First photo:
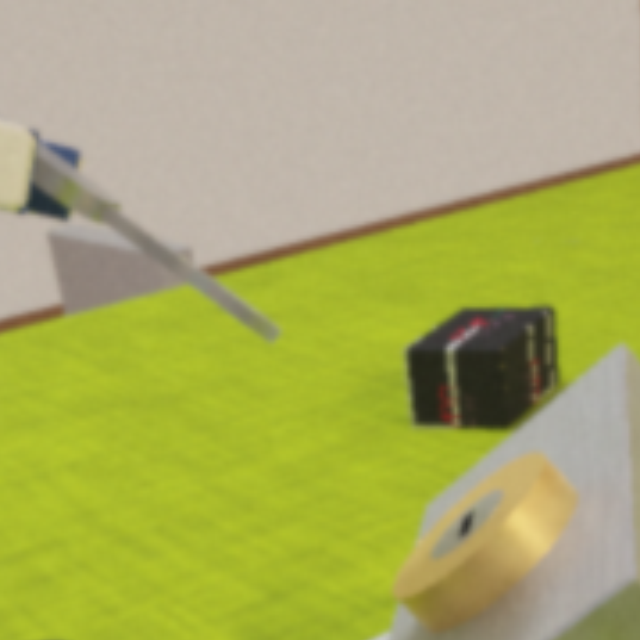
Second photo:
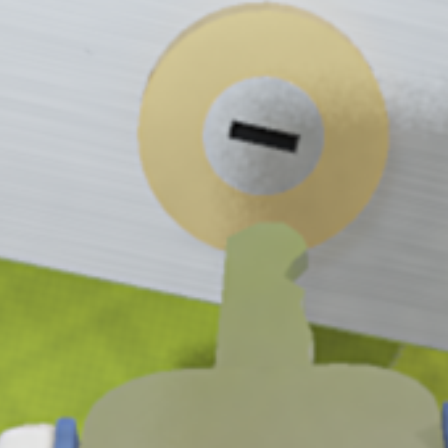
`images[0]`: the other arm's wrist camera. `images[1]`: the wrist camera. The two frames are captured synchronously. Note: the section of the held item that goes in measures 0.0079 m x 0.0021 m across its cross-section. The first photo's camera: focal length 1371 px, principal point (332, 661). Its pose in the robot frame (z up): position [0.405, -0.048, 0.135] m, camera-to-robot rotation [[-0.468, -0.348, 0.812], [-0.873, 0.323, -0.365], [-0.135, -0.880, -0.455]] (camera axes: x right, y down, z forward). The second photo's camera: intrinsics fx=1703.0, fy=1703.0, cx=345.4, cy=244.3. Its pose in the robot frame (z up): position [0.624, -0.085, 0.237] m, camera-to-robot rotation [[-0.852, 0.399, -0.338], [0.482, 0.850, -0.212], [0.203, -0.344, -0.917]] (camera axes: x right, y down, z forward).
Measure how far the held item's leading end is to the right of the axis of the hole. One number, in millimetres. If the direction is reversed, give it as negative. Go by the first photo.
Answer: -1.0

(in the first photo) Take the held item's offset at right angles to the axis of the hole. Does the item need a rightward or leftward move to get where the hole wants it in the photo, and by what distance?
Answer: Rightward, 1.0 mm

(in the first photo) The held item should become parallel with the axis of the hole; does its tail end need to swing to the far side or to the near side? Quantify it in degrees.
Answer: 4° to the near side

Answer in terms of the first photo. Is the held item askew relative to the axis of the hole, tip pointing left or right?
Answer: right

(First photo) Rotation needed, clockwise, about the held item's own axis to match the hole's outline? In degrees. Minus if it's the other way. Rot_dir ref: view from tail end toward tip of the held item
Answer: 16

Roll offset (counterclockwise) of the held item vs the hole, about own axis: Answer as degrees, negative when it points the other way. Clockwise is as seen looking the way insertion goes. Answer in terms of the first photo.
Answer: 16
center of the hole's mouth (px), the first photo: (466, 524)
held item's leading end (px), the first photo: (277, 337)
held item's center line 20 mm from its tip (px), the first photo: (154, 247)
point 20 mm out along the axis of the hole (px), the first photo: (369, 422)
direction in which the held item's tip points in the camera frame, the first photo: [0.81, 0.56, 0.14]
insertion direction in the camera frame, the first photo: [0.69, 0.68, 0.24]
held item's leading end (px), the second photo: (270, 232)
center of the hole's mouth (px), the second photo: (263, 136)
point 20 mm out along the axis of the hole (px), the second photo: (269, 178)
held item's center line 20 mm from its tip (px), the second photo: (266, 337)
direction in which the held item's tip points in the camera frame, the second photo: [-0.02, -0.45, 0.90]
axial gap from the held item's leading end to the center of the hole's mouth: 37.0 mm
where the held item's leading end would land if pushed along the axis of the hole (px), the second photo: (260, 146)
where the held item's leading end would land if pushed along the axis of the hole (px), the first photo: (460, 528)

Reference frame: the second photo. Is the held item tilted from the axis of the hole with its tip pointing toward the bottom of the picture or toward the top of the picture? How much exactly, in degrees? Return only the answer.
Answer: 10° up

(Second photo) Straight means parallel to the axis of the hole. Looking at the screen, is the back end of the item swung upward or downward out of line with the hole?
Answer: downward
